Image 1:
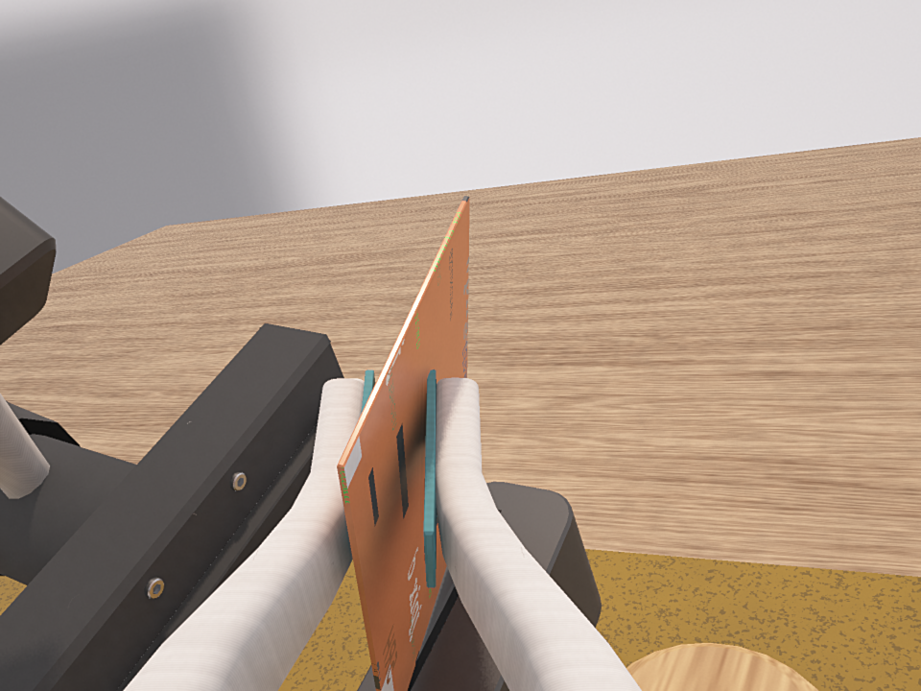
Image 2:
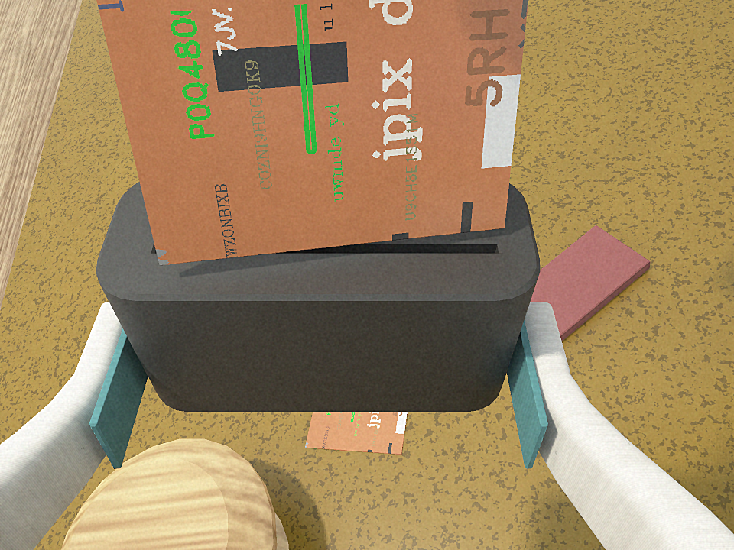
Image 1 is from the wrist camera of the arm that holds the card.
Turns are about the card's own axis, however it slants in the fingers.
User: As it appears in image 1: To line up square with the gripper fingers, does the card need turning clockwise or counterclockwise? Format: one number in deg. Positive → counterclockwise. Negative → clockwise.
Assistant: 16
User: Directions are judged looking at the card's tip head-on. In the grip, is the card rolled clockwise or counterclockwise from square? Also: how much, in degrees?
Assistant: 16° counterclockwise
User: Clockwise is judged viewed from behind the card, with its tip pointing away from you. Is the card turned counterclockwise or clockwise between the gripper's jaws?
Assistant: clockwise
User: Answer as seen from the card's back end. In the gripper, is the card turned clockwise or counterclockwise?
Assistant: clockwise
